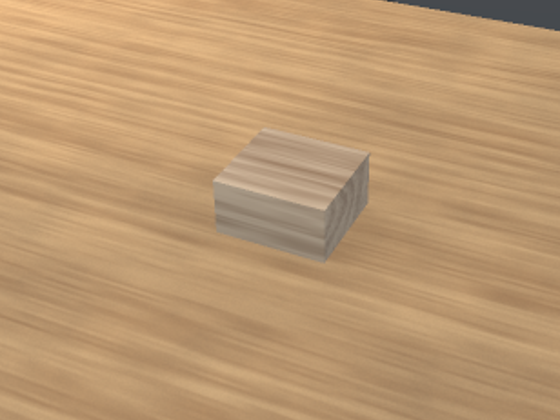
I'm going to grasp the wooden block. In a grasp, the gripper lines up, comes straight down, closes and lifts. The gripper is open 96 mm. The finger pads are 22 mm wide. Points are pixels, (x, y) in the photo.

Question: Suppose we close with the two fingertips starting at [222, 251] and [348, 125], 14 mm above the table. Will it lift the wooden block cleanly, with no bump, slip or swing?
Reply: Yes.
